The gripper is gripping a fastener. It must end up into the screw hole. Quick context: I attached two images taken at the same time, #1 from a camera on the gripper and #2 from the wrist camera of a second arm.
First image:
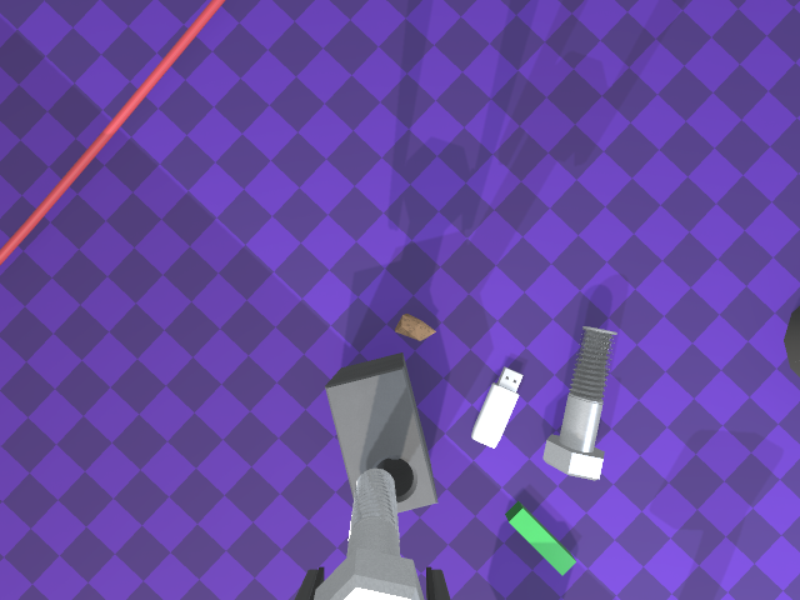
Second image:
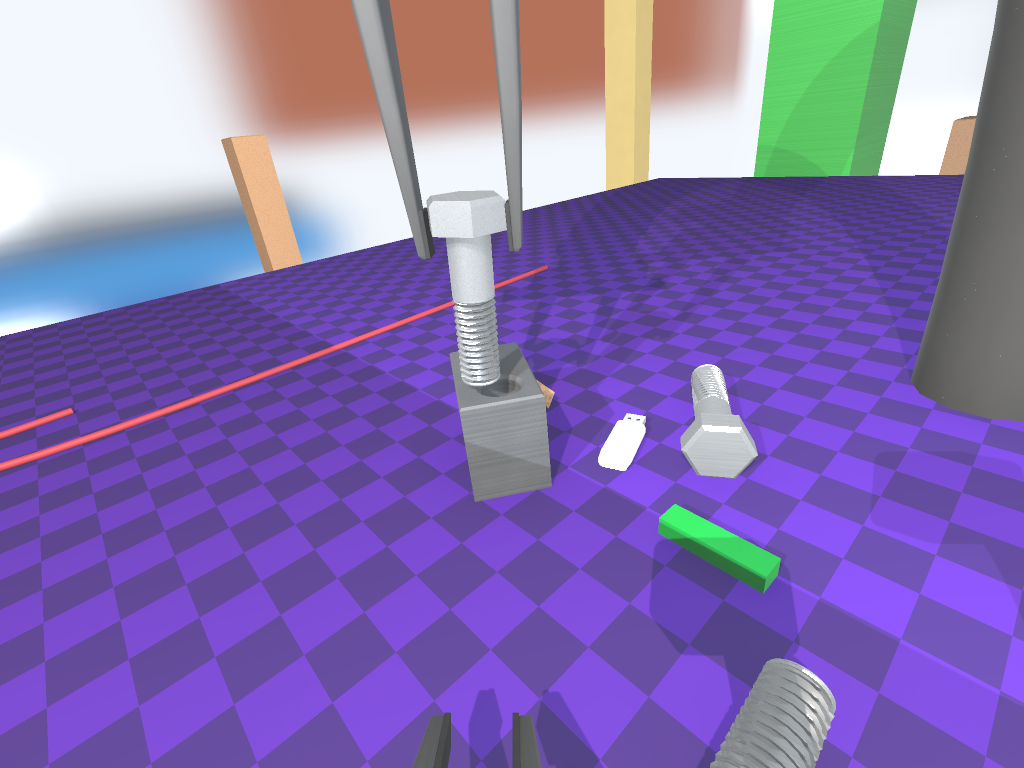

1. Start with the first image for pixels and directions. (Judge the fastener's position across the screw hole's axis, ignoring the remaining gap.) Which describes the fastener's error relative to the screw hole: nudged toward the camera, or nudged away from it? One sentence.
It's nudged away from the camera.
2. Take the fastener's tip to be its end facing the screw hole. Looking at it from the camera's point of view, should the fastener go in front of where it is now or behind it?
front
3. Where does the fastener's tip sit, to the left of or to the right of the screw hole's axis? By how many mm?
left, 9 mm
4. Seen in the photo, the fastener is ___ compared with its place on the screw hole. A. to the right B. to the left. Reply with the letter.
B
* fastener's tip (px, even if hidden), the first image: [375, 487]
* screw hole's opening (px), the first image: [393, 479]
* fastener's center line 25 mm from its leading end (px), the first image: [374, 515]
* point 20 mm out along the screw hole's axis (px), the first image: [392, 498]
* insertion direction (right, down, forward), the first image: [0.00, 0.00, 1.00]
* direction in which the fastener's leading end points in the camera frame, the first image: [-0.05, -0.02, 1.00]
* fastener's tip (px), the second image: [481, 377]
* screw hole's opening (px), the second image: [500, 385]
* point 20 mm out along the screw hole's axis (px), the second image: [495, 348]
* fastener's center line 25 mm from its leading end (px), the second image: [476, 331]
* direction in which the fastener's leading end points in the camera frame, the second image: [0.05, 0.87, 0.48]
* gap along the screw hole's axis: 6 mm
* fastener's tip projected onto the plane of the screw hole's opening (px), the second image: [482, 387]
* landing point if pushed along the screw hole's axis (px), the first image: [376, 481]
